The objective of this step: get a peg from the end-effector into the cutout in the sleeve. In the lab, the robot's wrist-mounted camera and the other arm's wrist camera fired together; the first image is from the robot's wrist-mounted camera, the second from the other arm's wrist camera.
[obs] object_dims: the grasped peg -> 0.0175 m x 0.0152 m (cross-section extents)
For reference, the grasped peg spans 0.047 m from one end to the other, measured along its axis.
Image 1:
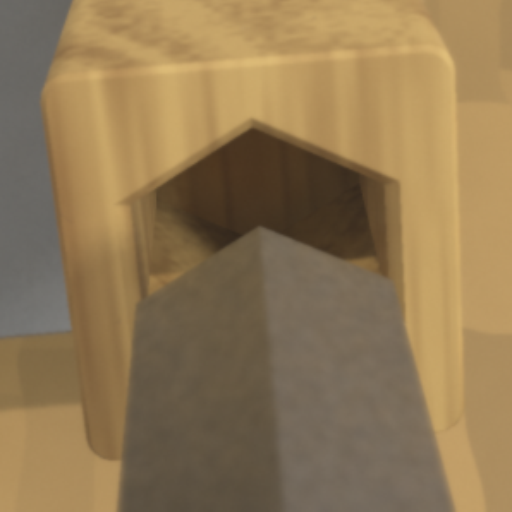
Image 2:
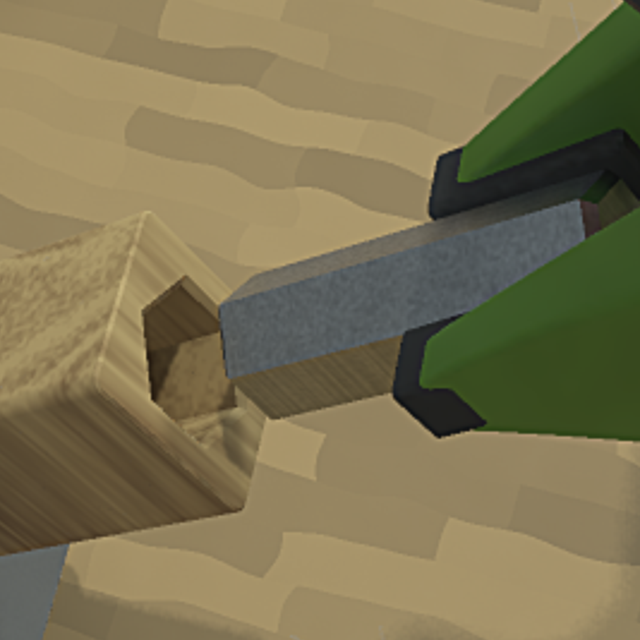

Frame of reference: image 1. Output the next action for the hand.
It's lined up and straight, so slide it straight in.
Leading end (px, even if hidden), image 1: (269, 344)
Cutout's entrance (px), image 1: (263, 265)
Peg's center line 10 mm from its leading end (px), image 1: (278, 451)
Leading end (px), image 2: (254, 349)
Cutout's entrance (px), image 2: (196, 361)
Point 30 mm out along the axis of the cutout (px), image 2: (411, 305)
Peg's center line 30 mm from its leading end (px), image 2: (482, 288)
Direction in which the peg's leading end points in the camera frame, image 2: [-0.71, 0.18, 0.68]
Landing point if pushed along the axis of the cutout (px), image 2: (198, 364)
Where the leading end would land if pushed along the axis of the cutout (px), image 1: (263, 273)
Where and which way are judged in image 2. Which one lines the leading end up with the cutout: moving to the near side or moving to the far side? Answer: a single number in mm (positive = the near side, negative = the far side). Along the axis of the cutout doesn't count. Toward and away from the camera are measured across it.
0.4
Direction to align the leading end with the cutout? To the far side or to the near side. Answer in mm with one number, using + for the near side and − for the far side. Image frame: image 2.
0.4
